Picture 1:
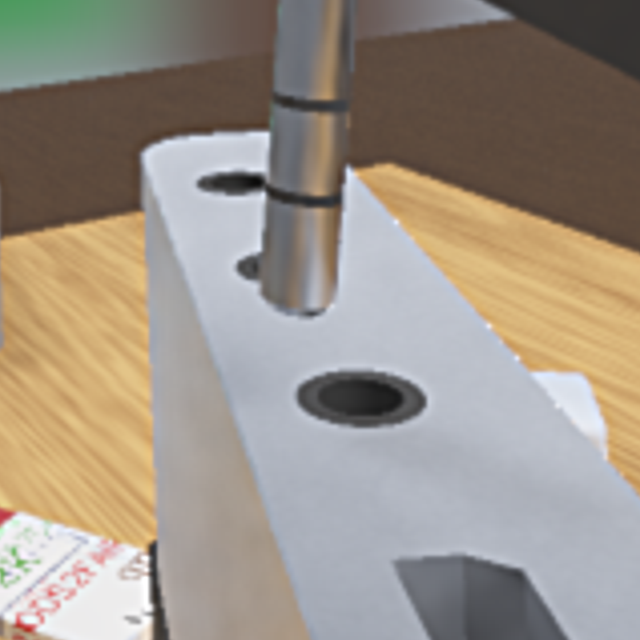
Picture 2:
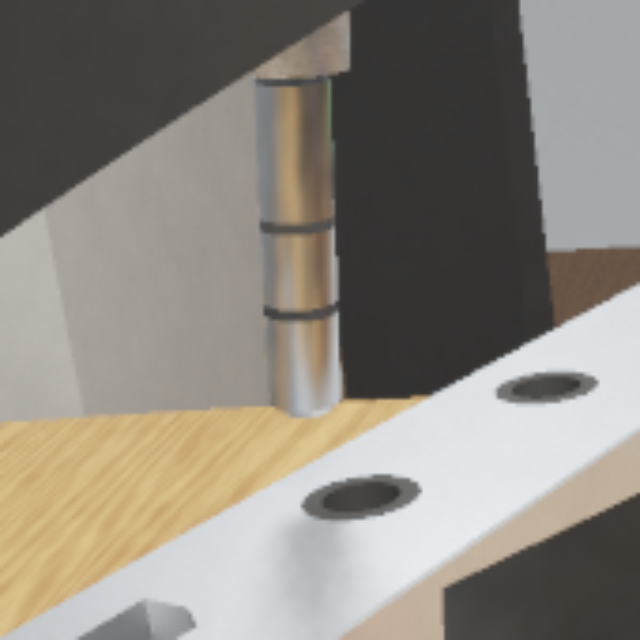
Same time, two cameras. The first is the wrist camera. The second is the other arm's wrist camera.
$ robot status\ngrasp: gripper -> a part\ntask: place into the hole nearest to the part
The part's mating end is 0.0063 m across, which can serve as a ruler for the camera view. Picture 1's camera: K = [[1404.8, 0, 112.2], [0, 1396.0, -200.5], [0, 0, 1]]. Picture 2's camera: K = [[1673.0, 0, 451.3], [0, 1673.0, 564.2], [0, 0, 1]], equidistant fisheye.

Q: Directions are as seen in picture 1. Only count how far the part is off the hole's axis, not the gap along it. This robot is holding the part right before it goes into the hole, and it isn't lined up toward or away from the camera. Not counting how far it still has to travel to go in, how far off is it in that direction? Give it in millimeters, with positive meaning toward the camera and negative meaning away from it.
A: +1 mm
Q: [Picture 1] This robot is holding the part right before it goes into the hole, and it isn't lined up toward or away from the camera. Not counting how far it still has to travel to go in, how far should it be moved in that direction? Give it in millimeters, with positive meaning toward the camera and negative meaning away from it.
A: -1 mm
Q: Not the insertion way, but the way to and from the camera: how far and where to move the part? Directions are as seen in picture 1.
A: 1 mm farther from the camera
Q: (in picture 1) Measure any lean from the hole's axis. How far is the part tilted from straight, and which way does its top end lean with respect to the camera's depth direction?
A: 3 degrees, top end away from the camera
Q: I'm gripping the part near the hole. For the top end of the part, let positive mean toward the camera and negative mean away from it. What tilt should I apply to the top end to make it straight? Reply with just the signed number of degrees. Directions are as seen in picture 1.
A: 3
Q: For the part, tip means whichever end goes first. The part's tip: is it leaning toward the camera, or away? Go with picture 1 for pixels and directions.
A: toward
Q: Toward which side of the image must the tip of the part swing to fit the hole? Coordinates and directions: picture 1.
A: Right
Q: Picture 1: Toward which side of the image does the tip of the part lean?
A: Left
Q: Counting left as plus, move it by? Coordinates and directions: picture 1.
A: -5 mm
